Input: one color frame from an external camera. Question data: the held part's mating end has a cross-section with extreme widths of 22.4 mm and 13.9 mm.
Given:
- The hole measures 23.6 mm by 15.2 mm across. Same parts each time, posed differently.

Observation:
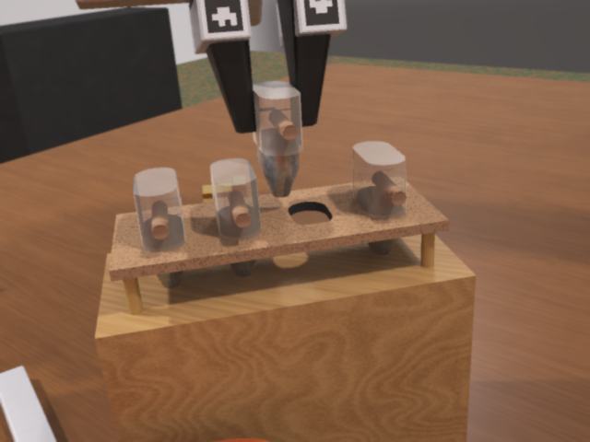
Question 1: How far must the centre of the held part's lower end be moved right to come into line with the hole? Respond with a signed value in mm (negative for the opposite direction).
10.9
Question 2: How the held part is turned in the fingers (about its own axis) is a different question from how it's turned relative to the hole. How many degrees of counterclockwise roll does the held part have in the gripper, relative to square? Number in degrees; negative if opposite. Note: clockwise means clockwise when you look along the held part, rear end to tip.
0
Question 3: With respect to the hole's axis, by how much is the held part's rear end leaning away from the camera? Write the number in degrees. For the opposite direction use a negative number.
0
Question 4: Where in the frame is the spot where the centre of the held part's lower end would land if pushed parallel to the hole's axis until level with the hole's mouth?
[280, 205]
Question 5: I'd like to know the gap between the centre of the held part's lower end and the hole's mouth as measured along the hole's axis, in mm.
5.5 mm

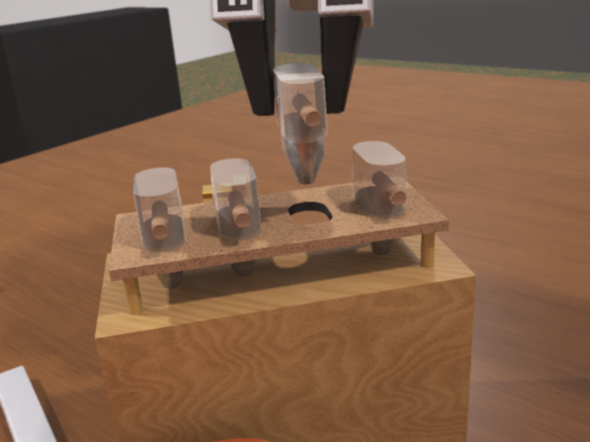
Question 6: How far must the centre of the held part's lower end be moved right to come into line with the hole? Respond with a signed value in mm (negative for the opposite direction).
1.0
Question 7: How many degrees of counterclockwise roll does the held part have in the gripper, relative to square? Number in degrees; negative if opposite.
19
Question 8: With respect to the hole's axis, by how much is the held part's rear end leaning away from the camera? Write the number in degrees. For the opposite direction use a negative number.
-3
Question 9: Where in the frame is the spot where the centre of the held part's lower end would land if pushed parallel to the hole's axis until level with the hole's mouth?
[306, 208]
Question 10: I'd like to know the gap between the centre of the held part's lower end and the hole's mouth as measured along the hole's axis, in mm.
12.1 mm

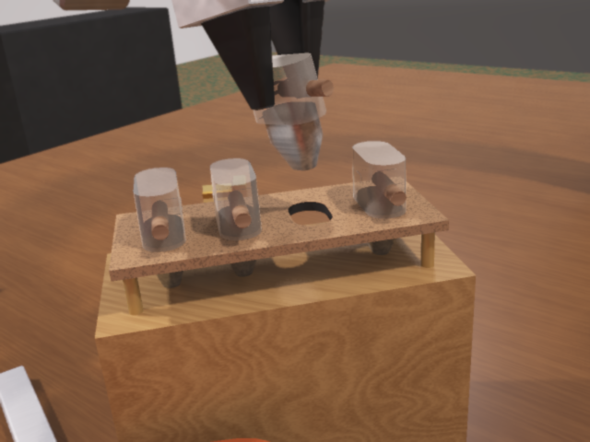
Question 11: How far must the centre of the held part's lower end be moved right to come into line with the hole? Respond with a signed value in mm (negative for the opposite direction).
1.0
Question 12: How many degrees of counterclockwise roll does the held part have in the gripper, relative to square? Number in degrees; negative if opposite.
-9
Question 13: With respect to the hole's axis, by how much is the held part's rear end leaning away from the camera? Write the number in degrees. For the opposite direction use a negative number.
-1
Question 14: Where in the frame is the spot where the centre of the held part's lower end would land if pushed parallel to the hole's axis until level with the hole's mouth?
[307, 209]
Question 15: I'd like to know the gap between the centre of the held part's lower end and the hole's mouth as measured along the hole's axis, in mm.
17.4 mm

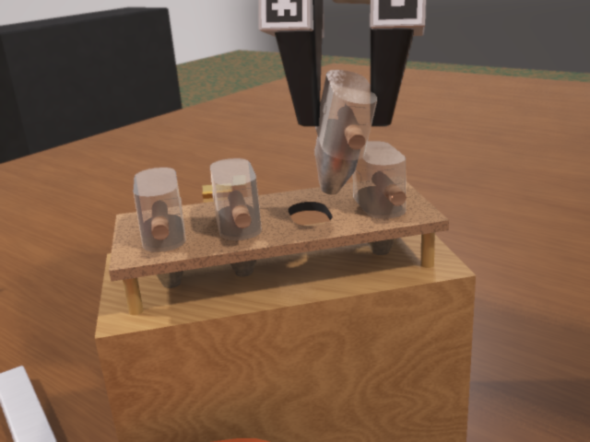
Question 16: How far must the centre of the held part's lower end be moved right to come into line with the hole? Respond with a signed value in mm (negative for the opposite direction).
-7.7
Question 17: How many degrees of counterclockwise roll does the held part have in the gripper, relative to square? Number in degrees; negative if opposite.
16
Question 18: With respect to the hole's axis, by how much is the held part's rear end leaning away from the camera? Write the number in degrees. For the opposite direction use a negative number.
-9
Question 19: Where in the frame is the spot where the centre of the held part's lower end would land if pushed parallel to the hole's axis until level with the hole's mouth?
[329, 210]
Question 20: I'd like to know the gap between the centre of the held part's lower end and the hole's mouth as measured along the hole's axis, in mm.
9.4 mm
